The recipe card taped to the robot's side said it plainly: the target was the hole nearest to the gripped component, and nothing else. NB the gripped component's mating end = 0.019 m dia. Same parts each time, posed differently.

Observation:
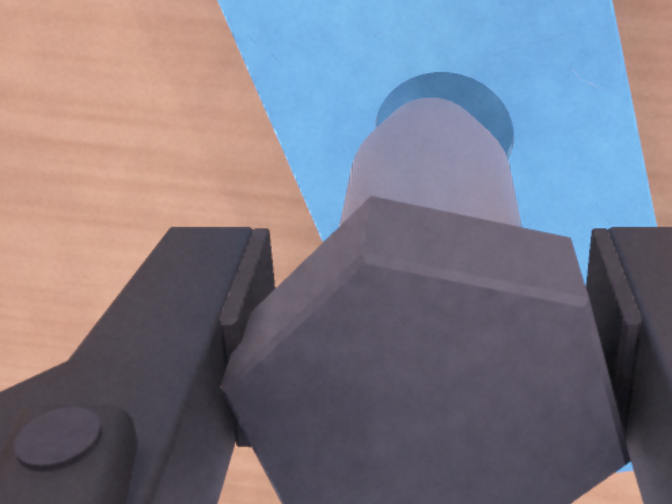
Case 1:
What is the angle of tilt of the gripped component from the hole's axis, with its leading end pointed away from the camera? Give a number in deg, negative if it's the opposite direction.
5

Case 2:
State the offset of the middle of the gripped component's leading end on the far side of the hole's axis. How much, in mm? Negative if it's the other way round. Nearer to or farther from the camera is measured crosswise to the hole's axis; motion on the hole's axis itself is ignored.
-2

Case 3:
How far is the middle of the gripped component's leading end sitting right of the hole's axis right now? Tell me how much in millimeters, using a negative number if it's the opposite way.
-2

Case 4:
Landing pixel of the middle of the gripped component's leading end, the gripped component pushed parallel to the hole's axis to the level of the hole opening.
(435, 121)

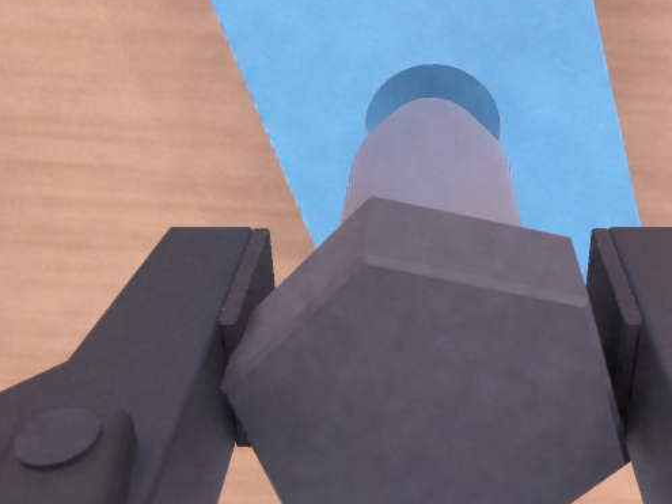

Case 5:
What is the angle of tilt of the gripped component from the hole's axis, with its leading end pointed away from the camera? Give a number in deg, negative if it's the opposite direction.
0

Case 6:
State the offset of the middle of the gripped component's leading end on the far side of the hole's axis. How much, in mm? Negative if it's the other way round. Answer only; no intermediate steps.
-2

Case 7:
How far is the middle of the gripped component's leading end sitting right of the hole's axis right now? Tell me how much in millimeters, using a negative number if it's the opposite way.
0

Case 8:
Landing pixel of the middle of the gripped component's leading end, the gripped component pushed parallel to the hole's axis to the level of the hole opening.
(430, 113)

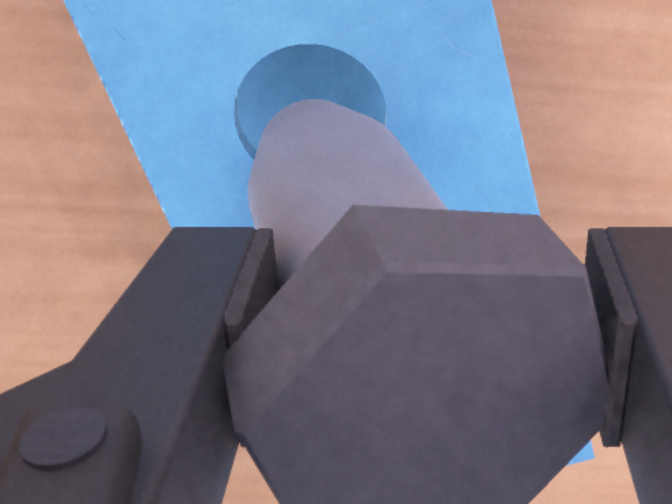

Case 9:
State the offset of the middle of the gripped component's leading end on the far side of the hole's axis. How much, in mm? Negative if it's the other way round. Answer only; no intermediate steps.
3

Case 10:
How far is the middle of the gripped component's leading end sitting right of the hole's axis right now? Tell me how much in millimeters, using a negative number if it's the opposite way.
0

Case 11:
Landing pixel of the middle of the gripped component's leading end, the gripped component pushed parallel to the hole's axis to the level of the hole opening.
(312, 141)

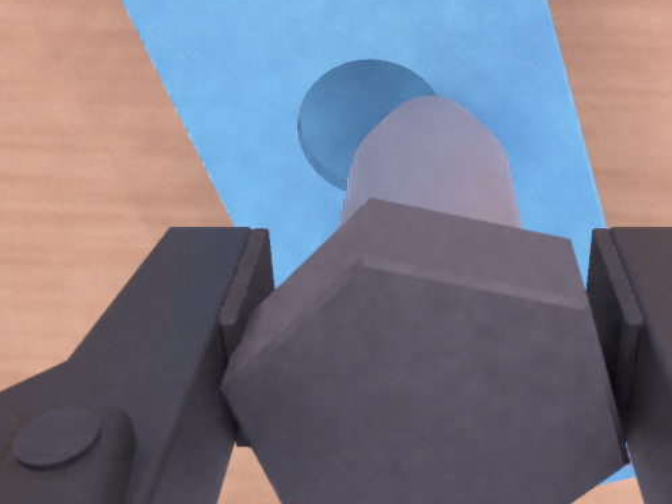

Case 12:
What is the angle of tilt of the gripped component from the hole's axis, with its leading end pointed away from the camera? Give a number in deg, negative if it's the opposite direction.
0

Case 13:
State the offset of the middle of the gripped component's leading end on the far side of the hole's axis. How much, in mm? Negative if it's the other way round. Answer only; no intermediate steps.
1

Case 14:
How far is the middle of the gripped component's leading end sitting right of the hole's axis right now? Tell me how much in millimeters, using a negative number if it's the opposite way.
8

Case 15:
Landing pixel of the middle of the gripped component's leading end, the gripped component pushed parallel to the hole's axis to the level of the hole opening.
(430, 141)

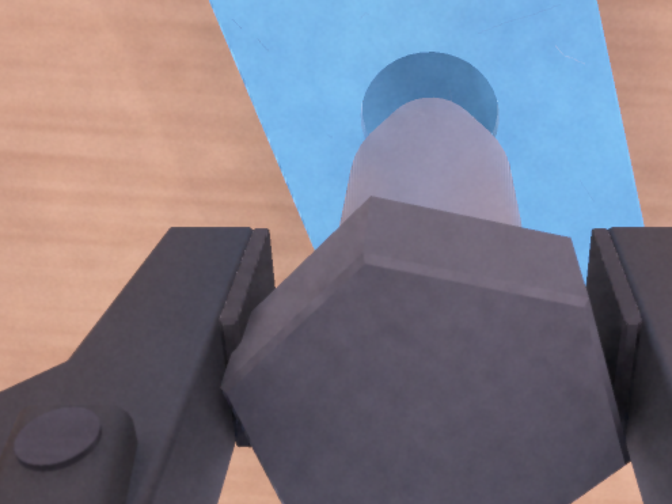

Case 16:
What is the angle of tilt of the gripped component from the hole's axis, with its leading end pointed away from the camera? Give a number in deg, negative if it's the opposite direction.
0

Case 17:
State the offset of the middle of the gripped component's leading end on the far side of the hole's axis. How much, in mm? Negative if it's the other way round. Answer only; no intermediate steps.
0

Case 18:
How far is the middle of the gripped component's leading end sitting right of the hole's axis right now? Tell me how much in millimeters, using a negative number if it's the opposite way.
0

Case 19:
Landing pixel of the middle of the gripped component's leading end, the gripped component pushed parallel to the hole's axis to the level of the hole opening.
(430, 118)

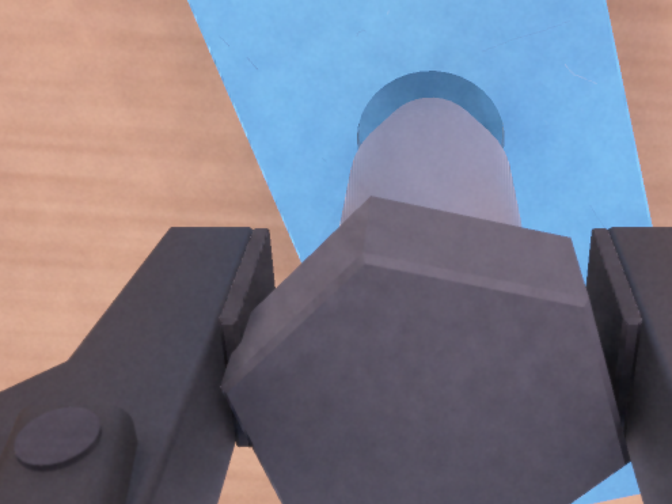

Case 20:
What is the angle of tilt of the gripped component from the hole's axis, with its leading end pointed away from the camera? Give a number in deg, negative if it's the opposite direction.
0

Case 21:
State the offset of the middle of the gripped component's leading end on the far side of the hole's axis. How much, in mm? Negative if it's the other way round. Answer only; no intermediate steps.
0

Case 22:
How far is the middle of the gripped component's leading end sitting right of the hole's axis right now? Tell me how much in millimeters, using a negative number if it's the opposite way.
0

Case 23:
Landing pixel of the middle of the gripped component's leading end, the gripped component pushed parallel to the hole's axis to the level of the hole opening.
(430, 141)

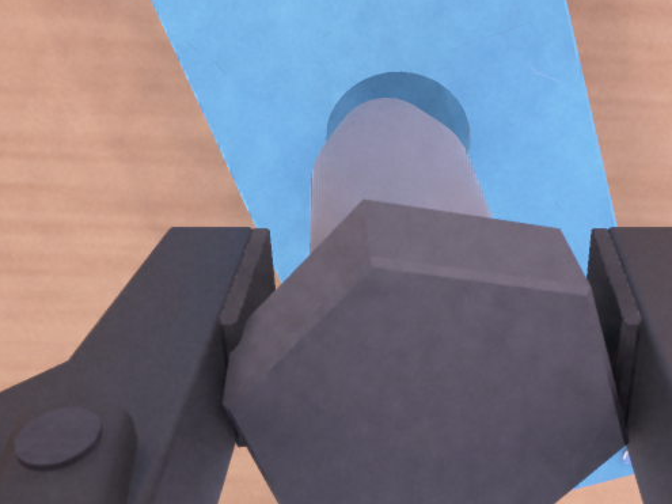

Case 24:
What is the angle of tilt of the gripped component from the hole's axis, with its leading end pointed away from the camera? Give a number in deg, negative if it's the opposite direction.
0

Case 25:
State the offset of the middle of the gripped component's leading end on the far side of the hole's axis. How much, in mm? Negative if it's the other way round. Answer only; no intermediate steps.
-1

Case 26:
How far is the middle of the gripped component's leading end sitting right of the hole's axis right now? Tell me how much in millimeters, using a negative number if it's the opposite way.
-2

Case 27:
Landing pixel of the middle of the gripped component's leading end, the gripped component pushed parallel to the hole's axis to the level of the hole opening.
(385, 135)
